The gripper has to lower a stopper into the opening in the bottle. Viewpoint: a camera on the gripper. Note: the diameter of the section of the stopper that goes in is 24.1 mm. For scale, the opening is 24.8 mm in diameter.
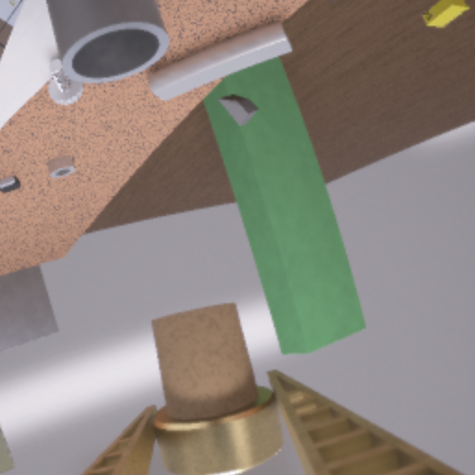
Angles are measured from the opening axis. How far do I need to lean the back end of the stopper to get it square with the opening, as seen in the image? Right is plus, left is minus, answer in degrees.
5°
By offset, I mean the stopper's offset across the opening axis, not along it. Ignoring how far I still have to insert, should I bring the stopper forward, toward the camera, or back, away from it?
I should bring it forward.
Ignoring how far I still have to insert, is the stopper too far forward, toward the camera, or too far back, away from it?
It's too far back.
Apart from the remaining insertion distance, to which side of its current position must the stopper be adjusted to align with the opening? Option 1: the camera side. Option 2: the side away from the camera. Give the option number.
1
